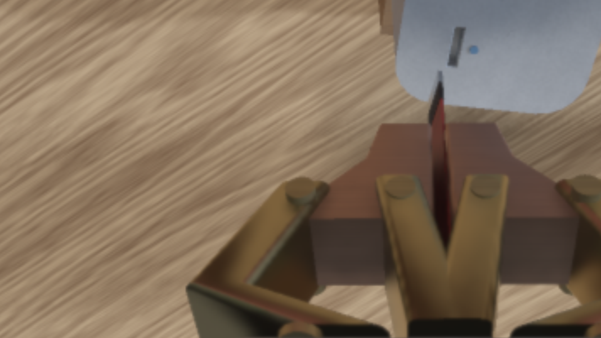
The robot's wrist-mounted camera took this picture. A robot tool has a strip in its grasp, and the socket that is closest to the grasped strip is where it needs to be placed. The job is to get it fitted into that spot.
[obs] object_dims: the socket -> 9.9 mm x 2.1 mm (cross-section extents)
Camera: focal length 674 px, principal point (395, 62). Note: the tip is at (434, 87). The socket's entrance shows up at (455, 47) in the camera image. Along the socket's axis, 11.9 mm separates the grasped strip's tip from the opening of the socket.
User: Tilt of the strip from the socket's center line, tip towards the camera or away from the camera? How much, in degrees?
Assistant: Towards, 3 degrees

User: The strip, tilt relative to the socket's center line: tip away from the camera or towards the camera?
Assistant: Towards

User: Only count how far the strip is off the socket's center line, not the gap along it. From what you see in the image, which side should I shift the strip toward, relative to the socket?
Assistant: The right

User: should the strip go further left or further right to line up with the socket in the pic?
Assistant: further right

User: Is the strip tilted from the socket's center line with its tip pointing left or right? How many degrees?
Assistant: Right, 4 degrees

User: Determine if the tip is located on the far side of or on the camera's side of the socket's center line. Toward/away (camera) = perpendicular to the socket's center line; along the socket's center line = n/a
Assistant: Far side

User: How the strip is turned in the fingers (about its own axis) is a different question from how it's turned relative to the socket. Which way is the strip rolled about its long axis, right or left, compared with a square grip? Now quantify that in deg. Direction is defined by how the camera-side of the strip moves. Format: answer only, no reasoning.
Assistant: Right, 15 degrees

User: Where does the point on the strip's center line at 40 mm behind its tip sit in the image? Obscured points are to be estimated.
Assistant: (442, 229)

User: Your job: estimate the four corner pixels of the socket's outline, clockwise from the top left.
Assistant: (455, 27), (464, 28), (456, 67), (447, 66)

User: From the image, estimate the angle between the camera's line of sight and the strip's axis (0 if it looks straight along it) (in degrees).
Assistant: 34 degrees

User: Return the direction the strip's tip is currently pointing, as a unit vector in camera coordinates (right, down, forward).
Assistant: [0.02, -0.53, 0.85]

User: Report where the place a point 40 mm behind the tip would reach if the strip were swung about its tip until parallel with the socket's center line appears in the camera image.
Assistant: (455, 216)

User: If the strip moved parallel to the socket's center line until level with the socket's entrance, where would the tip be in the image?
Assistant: (430, 60)
